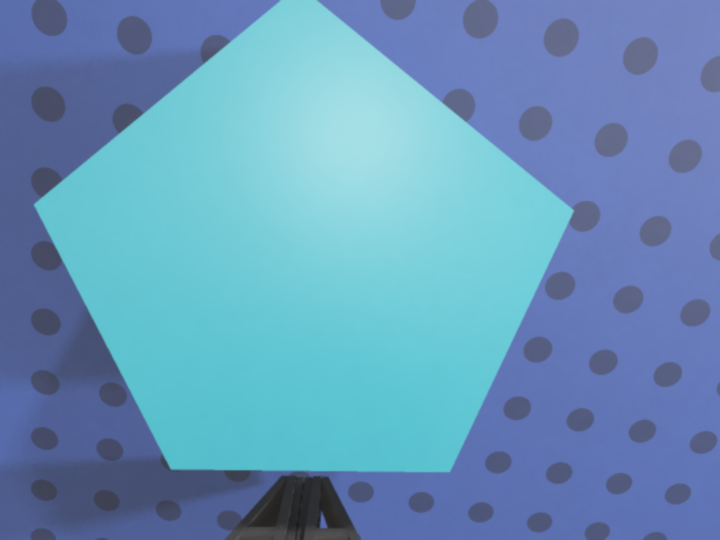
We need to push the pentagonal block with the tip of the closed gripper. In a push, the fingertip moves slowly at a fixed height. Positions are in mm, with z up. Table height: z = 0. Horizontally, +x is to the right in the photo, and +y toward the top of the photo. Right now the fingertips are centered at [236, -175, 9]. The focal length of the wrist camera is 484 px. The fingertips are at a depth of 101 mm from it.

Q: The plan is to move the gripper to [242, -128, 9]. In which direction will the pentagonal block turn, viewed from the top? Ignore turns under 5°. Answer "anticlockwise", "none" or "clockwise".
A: none
